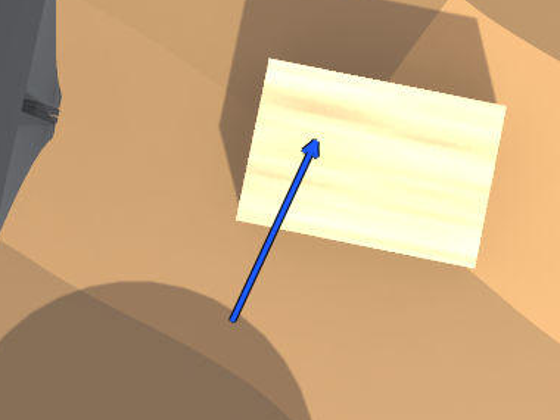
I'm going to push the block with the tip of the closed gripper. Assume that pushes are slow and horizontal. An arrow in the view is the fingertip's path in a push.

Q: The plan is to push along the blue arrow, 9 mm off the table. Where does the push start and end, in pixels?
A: From (232, 319) to (315, 142)

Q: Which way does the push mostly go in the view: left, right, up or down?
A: up

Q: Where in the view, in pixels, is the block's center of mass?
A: (371, 164)

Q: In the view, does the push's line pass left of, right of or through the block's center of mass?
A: Left of it

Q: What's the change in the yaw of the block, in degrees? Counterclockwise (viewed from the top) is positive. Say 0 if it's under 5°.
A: -35
